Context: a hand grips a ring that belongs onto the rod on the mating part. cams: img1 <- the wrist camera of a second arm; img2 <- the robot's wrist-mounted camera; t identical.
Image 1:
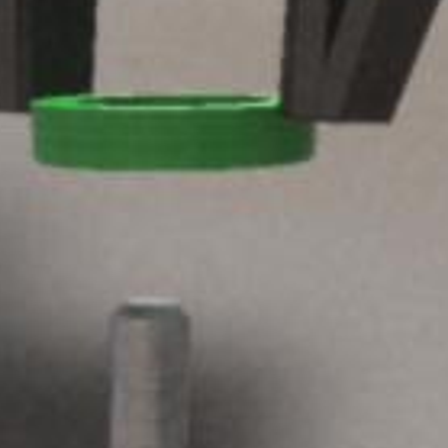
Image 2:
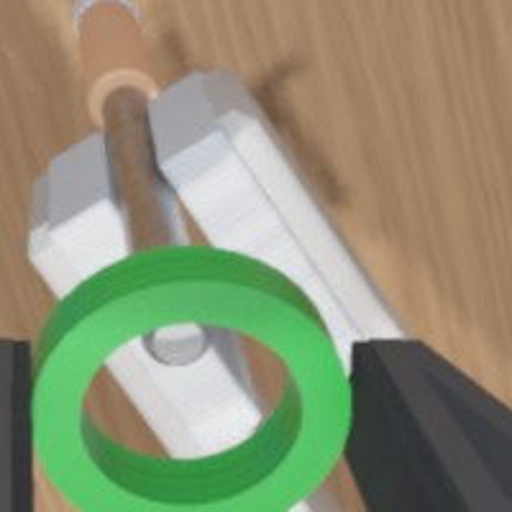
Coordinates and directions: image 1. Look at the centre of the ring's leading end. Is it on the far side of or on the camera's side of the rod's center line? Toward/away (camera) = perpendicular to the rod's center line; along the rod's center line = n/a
Far side
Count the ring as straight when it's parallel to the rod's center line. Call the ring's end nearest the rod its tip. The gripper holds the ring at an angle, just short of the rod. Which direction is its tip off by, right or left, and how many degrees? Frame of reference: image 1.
Right, 2 degrees
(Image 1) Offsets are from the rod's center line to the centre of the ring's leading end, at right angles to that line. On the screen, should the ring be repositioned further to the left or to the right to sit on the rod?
It should be repositioned further to the left.
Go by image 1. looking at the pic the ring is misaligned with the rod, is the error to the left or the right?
to the right
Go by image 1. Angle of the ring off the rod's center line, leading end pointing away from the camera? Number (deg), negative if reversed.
3
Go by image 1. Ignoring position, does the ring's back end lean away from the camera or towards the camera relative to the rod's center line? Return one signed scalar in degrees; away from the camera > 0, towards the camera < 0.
-3
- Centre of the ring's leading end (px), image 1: [173, 158]
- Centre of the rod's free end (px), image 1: [151, 301]
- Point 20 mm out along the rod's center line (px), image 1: [158, 60]
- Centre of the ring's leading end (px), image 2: [181, 373]
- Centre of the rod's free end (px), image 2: [178, 342]
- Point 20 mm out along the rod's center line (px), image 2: [214, 503]
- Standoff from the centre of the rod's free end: 12.0 mm
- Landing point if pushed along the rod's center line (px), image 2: [163, 290]
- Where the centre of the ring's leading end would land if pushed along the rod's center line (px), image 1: [169, 294]
